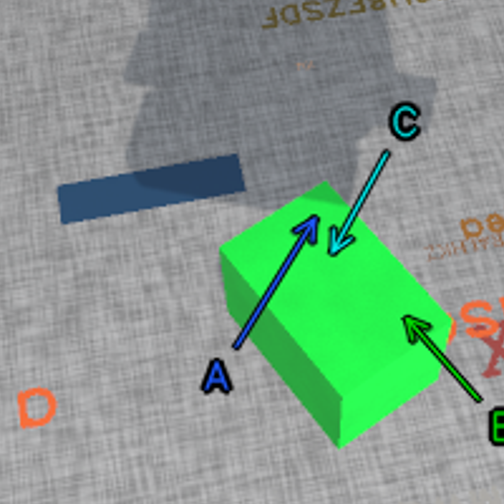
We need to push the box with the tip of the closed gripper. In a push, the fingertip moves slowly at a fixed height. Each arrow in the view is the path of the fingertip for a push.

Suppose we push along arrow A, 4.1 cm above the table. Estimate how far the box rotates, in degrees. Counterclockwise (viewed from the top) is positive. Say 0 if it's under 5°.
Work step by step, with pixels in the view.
The push goes from (236, 346) to (314, 219).
In the view, it goes mostly up.
The center of mass is at (332, 315). Projected to the push's height, it's at (333, 289).
The push's line passes left of the center of mass.
Pushing up, left of the center of mass, turns it clockwise.
Answer: -43
